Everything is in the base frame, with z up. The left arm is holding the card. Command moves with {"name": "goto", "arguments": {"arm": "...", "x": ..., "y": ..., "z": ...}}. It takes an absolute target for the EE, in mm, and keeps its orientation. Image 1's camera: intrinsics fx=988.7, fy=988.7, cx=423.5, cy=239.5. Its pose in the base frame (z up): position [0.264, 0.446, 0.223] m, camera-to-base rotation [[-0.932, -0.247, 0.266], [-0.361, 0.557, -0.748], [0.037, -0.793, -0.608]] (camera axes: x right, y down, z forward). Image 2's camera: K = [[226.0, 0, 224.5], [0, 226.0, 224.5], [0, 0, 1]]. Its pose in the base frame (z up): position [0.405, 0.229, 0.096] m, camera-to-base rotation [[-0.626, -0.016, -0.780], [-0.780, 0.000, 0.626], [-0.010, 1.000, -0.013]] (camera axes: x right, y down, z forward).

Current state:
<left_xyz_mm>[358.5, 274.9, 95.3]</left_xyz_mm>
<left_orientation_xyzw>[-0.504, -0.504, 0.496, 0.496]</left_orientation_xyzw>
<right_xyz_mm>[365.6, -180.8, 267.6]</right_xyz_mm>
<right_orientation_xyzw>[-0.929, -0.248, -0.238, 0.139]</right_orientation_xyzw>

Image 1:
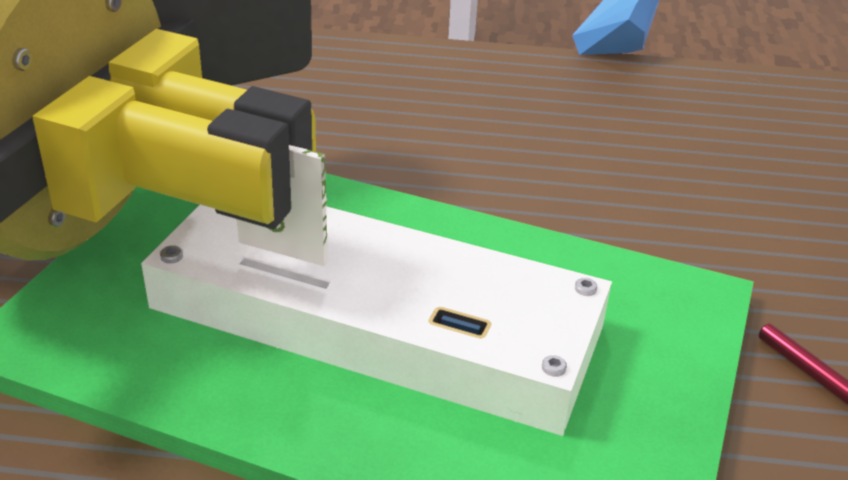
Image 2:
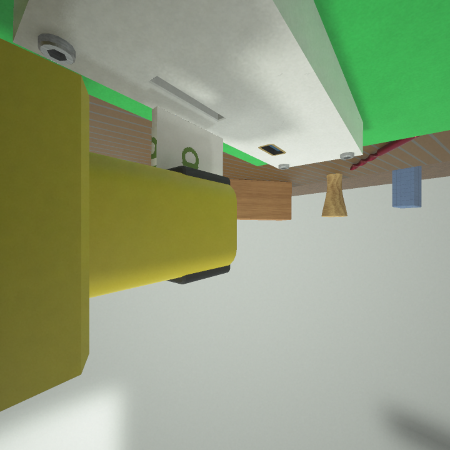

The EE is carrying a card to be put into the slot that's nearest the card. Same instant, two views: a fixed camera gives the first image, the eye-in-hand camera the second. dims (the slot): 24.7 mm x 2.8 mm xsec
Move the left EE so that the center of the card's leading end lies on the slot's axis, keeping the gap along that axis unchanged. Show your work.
Now at [358.5, 274.9, 95.3]
Move by [0.0, 0.1, 0.0]
x: 358.5 + 0.0 = 358.5
y: 274.9 + 0.1 = 275.0
z: 95.3 + 0.0 = 95.3
=> {"name": "goto", "arguments": {"arm": "left", "x": 358.5, "y": 275.0, "z": 95.3}}
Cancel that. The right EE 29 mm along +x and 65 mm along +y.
{"name": "goto", "arguments": {"arm": "right", "x": 394.6, "y": -115.8, "z": 267.6}}
